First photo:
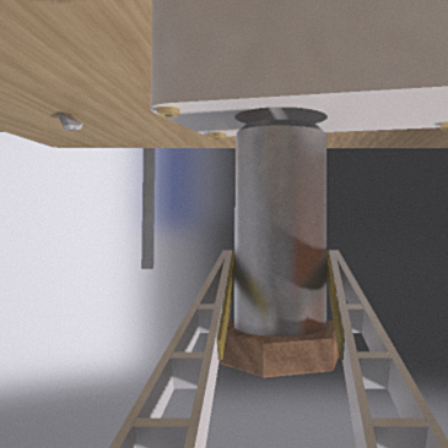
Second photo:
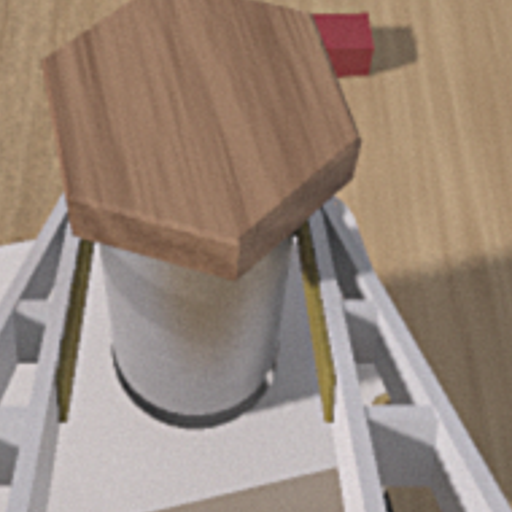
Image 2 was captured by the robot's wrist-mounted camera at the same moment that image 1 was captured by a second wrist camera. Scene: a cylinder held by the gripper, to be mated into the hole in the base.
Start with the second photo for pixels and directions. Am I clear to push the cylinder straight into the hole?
Yes. It's lined up and straight, so slide it straight in.
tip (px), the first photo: [281, 127]
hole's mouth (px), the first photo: [281, 117]
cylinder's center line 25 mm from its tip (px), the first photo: [280, 217]
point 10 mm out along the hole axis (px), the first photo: [281, 153]
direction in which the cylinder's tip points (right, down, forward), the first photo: [0.00, -1.00, 0.06]
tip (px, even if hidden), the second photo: [195, 338]
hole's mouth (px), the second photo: [195, 346]
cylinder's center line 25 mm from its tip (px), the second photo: [195, 262]
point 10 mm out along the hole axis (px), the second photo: [195, 318]
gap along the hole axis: 2.7 mm
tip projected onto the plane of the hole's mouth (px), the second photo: [195, 345]
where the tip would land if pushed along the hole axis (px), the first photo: [281, 118]
